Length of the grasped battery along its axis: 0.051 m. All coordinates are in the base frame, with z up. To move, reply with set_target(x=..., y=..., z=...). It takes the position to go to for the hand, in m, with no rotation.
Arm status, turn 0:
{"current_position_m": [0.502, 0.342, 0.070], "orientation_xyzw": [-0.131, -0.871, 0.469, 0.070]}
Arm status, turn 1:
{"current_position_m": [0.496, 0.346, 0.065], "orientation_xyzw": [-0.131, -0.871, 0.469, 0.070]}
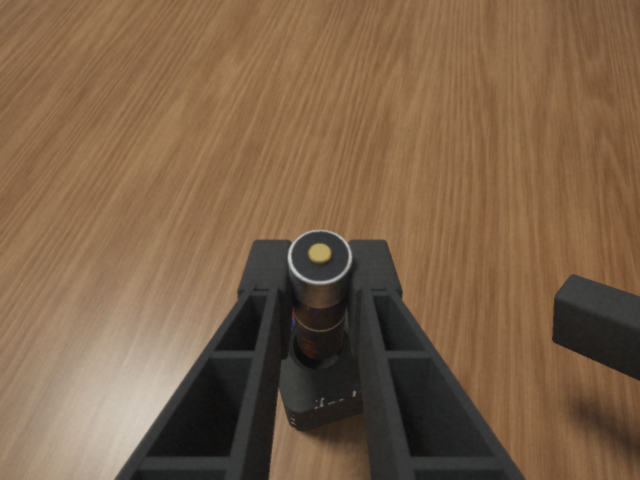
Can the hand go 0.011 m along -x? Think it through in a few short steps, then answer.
Now at [0.496, 0.346, 0.065]
Move by [-0.011, 0.000, 0.000]
x: 0.496 - 0.011 = 0.485
y: 0.346 + 0.000 = 0.346
z: 0.065 + 0.000 = 0.065
Answer: set_target(x=0.485, y=0.346, z=0.065)
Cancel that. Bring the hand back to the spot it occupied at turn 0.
set_target(x=0.502, y=0.342, z=0.070)
